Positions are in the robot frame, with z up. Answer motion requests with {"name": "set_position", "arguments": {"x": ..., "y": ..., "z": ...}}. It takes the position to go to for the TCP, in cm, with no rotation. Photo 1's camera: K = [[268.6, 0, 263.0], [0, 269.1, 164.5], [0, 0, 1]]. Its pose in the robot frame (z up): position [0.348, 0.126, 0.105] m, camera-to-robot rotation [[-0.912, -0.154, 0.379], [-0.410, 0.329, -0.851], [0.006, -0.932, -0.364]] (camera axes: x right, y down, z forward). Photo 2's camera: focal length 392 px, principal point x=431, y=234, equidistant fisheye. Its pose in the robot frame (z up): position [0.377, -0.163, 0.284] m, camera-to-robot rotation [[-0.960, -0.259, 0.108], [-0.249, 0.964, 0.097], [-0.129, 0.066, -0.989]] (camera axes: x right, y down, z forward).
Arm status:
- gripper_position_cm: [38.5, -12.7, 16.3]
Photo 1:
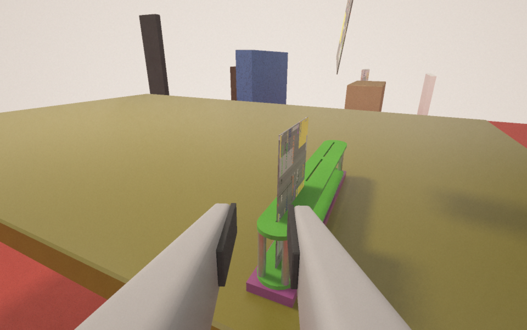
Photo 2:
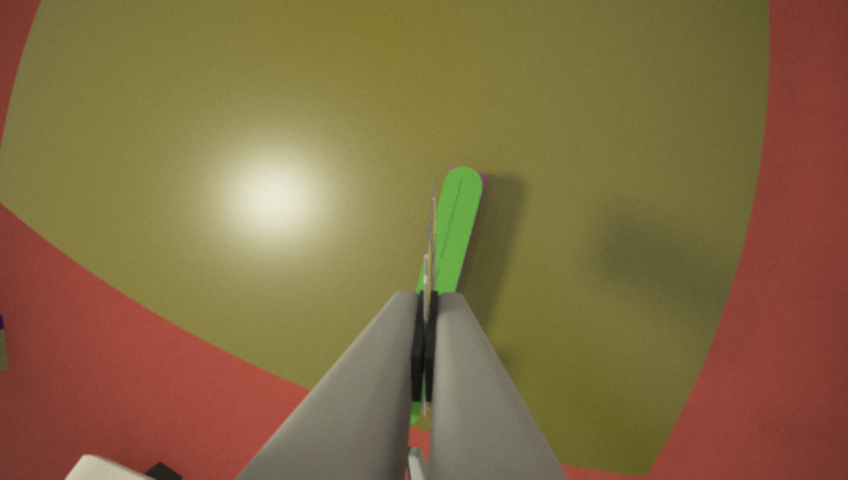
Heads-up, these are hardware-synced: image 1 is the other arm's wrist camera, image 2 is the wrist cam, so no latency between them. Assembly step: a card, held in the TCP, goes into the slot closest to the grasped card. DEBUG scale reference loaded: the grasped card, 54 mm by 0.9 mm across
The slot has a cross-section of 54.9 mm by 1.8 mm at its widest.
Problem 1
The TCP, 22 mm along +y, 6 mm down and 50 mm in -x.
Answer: {"name": "set_position", "arguments": {"x": 33.5, "y": -10.5, "z": 15.7}}
